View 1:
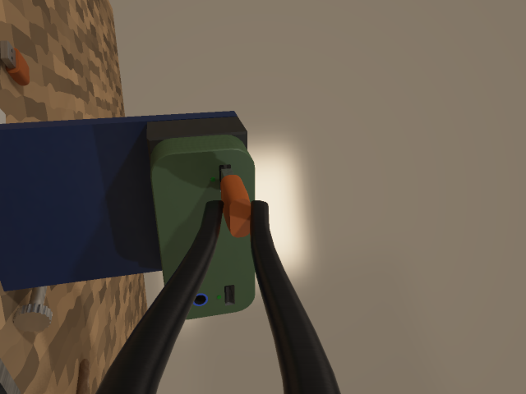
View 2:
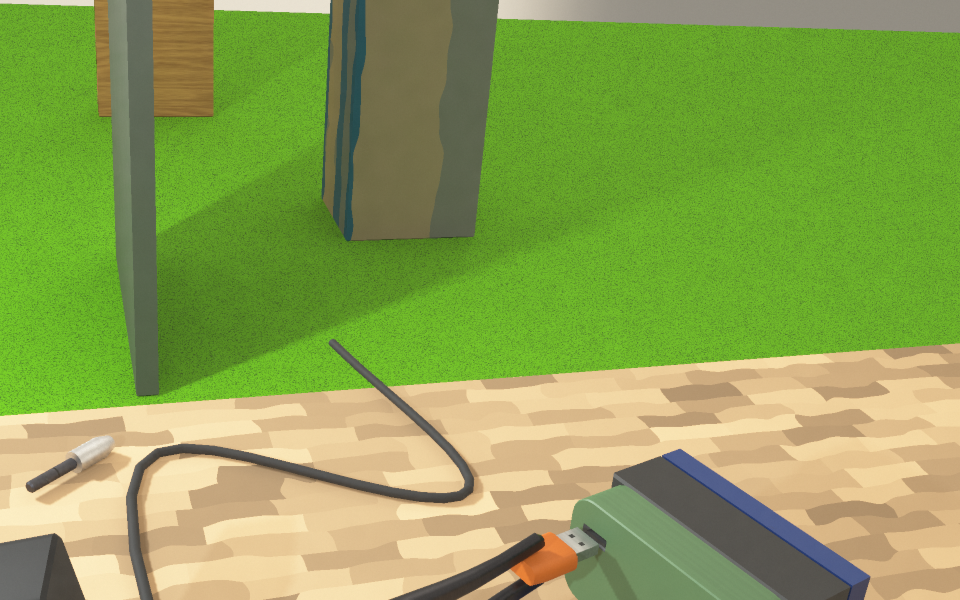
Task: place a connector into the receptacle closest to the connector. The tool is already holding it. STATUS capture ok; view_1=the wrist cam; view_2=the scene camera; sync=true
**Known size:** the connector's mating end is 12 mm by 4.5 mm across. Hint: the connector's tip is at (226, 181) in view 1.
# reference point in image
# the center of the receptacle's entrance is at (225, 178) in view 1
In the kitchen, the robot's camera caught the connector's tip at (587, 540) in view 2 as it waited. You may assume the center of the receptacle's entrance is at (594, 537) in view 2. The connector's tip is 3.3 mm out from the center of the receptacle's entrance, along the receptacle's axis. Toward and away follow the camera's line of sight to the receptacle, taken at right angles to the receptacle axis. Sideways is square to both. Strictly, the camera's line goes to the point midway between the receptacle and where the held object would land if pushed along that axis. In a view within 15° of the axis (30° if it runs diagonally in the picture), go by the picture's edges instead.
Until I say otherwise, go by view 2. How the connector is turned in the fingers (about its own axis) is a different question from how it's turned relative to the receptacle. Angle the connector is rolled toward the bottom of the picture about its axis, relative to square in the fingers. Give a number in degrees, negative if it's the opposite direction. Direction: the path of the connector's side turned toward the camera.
0
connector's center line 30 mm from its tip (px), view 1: (239, 216)
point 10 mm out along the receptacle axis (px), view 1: (229, 188)
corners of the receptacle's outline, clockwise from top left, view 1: (218, 165), (230, 164), (231, 190), (220, 192)
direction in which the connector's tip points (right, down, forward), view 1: [-0.23, -0.45, 0.86]
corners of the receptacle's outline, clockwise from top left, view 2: (583, 522), (606, 541), (604, 552), (581, 533)
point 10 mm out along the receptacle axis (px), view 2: (573, 545)
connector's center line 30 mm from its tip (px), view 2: (522, 566)
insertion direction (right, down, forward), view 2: [0.80, -0.18, 0.58]
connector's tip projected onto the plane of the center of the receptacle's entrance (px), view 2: (594, 537)
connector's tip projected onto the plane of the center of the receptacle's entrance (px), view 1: (225, 178)
